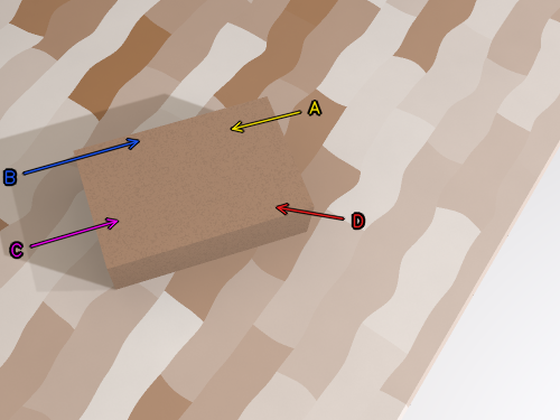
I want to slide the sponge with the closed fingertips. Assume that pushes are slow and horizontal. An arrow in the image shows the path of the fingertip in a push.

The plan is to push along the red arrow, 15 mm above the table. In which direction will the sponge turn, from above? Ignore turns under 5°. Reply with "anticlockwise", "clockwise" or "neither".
neither

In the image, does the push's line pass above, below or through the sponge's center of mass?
Through it
